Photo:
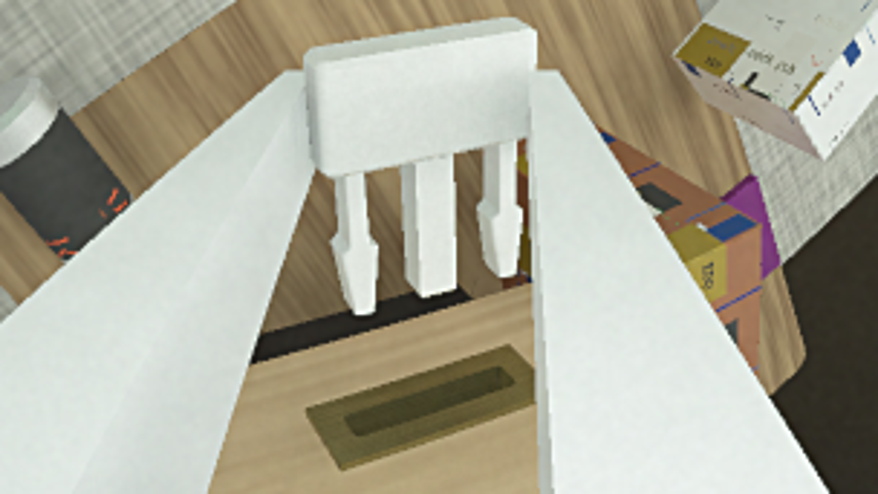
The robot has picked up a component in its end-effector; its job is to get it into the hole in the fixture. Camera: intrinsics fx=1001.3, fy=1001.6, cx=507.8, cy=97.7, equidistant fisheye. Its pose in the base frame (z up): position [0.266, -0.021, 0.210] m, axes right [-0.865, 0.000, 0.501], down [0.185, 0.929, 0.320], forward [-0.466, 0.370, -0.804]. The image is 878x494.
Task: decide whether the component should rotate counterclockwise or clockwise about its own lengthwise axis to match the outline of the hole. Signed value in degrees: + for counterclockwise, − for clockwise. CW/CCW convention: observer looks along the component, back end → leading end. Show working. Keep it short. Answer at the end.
Across its leading end, its midline runs from (350,306) to (508,265)
Matched to the hole, that would run from (351,308) to (506,263)
So it's rolled about 3° clockwise
Final answer: 3

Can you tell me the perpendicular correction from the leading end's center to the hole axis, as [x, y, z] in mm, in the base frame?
[0.1, 0.0, -2.5]

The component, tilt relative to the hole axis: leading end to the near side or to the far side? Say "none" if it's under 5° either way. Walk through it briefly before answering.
If it were straight, the component would be seen about 58° from end-on
It's seen about 58° from end-on
Its back end leans 58 - 58 = 0°
Final answer: none

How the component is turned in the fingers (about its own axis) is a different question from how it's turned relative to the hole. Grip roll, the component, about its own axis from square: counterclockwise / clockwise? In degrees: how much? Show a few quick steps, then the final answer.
Across its leading end, its midline runs from (350,306) to (508,265)
Square in the fingers, that would run from (345,284) to (518,285)
So it's rolled about 27° counterclockwise
Final answer: 27° counterclockwise

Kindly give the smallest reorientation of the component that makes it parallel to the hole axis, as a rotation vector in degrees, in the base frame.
[0, 0, 0]

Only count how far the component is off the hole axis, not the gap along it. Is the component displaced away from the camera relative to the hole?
No

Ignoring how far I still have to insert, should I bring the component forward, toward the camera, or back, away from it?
I should bring it back.
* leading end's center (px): (431,285)
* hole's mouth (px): (431,400)
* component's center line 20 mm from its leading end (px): (427,187)
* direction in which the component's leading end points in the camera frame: [0.00, 0.93, 0.37]
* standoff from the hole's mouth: 28.7 mm
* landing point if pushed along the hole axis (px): (437,407)
